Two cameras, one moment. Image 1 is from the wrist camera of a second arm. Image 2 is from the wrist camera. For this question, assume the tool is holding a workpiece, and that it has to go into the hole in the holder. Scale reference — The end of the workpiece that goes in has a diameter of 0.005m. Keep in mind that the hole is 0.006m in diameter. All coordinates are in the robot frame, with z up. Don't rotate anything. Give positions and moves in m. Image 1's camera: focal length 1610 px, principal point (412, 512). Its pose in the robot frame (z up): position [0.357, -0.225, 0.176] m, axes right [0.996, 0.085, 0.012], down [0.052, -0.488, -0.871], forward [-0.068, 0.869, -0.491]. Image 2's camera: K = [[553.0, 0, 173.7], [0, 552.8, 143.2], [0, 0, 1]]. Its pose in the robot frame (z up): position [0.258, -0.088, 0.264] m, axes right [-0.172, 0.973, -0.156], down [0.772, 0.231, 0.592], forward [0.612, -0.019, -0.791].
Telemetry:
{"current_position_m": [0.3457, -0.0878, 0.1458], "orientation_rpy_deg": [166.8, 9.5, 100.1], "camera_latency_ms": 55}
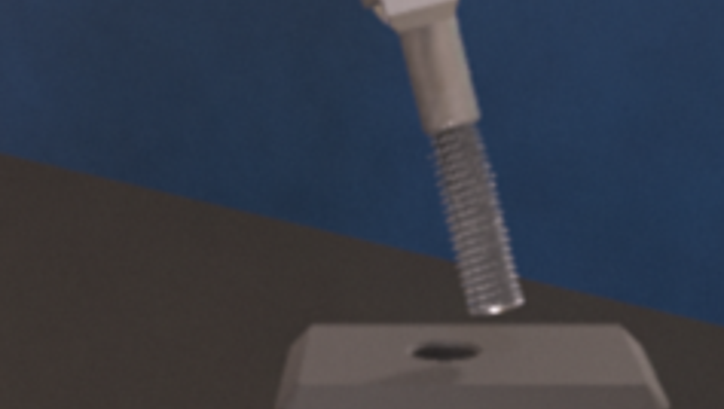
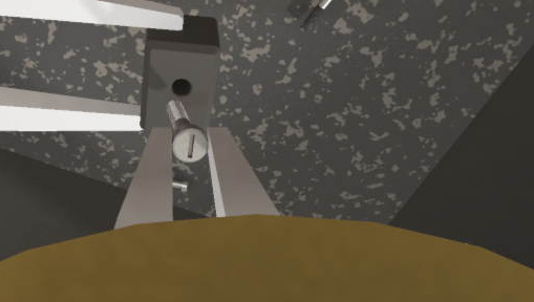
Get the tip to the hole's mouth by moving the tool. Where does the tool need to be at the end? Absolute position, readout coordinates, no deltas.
[0.3411, -0.0871, 0.1414]
